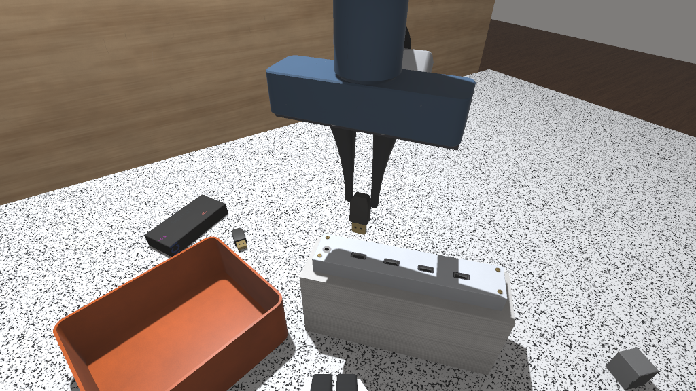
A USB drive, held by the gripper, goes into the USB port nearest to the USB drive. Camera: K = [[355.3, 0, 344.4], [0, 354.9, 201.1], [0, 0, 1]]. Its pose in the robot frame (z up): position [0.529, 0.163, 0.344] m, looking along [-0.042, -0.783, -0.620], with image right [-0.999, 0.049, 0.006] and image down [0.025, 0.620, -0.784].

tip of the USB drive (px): (358,232)
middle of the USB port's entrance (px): (358,255)
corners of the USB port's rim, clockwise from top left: (352,252), (365,255), (364,259), (351,256)
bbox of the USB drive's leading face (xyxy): [351, 228, 366, 235]
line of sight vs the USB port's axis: 43°
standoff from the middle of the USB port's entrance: 29.2 mm
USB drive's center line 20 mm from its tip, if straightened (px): (359,214)
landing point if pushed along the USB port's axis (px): (357,255)
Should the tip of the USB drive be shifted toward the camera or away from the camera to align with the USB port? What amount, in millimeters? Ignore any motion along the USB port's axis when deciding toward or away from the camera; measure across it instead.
toward, 0.3 mm
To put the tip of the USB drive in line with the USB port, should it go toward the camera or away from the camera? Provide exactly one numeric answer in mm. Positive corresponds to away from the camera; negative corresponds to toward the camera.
-0.3
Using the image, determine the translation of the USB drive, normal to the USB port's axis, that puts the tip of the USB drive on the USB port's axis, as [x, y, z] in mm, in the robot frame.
[-0.7, 0.4, 0.0]
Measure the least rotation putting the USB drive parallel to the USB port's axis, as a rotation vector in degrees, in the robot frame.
[-7, 2, 0]
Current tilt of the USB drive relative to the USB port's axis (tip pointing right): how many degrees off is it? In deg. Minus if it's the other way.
-1
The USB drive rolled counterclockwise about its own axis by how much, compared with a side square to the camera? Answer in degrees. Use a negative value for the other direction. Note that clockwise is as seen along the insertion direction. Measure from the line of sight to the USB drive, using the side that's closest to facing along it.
-17
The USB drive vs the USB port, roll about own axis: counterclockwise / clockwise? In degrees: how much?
clockwise, 7°
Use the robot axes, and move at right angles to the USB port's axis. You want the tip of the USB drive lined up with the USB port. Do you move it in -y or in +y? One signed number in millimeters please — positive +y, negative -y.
0.4
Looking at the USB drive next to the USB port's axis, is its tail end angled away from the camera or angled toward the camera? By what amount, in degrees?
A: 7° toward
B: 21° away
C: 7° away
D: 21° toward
C
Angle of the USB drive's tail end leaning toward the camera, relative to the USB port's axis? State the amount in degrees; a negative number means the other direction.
-7
